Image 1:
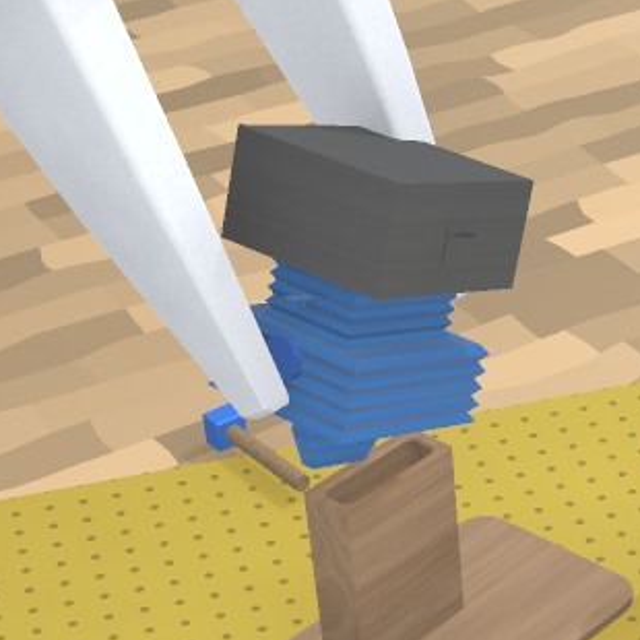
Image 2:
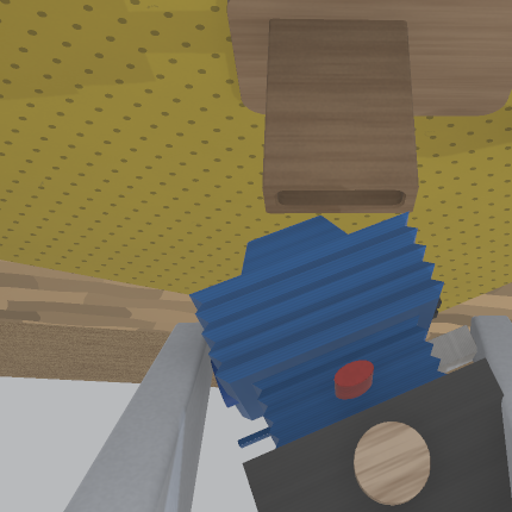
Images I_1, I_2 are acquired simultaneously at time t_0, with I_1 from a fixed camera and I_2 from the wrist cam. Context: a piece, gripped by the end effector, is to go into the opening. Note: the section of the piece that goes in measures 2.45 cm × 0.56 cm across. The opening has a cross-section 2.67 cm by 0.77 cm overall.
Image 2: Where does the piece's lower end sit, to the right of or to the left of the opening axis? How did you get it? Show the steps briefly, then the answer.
Leading end at x=285, y=231, opening at x=340, y=199
Gap along the axis ≈ 7.9 mm
Pushed straight in, it lands at x=286, y=197
Its miss has a component of 54.1 px to the left
Scale that way ≈ 4.73 px/mm
Offset = 54.1 / 4.73 = 11.4 mm
So: left
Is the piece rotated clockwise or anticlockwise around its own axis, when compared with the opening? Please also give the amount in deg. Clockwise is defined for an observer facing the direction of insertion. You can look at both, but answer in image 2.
anticlockwise, 2°
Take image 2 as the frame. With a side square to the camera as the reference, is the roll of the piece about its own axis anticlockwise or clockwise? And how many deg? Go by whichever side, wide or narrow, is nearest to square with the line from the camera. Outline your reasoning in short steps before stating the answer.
Across its leading end, its midline runs from x=247, y=245 to x=322, y=218
Square to the camera, that would run from x=248, y=247 to x=322, y=216
So it's rolled about 5° clockwise
So: clockwise, 5°
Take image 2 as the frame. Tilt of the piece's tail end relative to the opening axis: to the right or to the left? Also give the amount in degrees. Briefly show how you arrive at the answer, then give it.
Leading end at x=285, y=231
50 mm back along its center line: x=382, y=471
If it were straight, that would be at x=279, y=495
The difference has a component of 103.3 px to the right
At about 5.7 px/mm, that's 103.3 / 5.7 = 18.1 mm
Its tail end leans asin(18.1 / 50) = 21° that way, so its leading end points to the left
So: right, 21°
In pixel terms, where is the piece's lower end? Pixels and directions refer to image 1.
x=333, y=461
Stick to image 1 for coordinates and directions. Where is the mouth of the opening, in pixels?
x=379, y=470
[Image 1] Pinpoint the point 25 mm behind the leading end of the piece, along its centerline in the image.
x=354, y=346
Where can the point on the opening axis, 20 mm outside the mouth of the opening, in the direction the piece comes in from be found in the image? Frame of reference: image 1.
x=371, y=389
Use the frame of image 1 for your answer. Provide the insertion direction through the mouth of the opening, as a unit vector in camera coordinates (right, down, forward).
[0.00, 0.80, 0.60]
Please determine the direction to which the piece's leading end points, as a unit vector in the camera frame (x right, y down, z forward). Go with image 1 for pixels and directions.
[-0.22, 0.92, 0.33]
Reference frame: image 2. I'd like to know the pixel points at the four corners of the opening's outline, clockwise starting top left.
x=276, y=191, x=404, y=191, x=401, y=207, x=278, y=207
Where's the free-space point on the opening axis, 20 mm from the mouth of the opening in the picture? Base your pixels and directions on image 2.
x=341, y=289
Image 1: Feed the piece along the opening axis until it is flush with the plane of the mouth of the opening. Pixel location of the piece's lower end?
x=337, y=492
